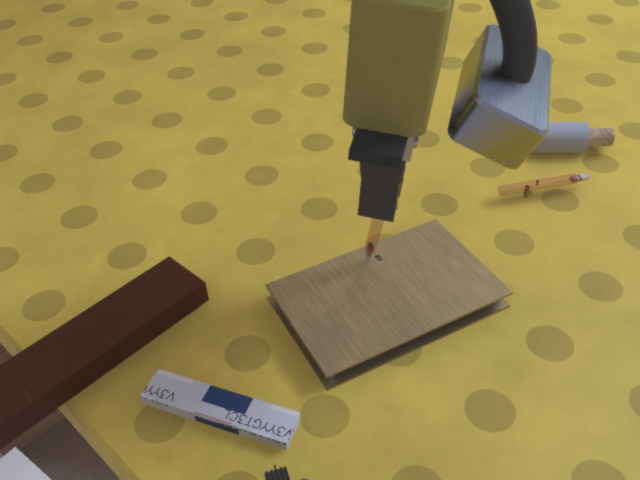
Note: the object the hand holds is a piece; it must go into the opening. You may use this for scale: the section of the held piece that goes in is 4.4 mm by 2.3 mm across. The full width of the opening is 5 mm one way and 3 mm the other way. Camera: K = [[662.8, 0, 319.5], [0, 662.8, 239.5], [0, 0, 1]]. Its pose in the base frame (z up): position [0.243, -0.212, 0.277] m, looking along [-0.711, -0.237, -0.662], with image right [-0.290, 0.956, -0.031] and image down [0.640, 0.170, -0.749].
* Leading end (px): [366, 260]
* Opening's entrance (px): [378, 257]
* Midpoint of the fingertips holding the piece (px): [380, 199]
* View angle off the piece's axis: 42°
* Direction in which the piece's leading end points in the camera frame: [-0.12, 0.67, 0.73]
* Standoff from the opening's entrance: 1.1 mm
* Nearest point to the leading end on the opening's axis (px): [378, 256]
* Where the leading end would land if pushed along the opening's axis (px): [366, 262]

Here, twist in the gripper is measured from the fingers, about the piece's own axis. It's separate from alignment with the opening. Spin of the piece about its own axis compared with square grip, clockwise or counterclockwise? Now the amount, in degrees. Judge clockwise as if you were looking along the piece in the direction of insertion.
Hard to tell from this view: somewhere between 13° clockwise and 33° counterclockwise. A closer look or another angle would help.

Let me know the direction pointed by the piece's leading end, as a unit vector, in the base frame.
[-0.06, -0.18, -0.98]

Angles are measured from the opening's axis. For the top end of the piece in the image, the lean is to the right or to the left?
right

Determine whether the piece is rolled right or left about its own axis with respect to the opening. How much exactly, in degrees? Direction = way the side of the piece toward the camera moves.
Hard to tell from this view: somewhere between 59° left and 13° left. I'd look again from closer, or from another side.

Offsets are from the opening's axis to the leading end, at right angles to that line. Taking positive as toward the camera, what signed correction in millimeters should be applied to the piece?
-3.9 mm

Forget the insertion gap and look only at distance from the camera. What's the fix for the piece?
Move it away from the camera.

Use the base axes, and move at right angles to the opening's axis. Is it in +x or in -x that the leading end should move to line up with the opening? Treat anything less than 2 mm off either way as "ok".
-x

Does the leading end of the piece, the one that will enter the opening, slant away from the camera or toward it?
away

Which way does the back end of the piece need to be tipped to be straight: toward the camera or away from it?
The back end needs to be tipped away from the camera.

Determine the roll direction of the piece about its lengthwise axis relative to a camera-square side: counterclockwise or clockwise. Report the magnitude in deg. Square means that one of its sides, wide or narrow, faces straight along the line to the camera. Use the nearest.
Hard to tell from this view: probably between 13° counterclockwise and 58° counterclockwise. I'd look again from closer, or from another side.
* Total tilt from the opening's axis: 11°
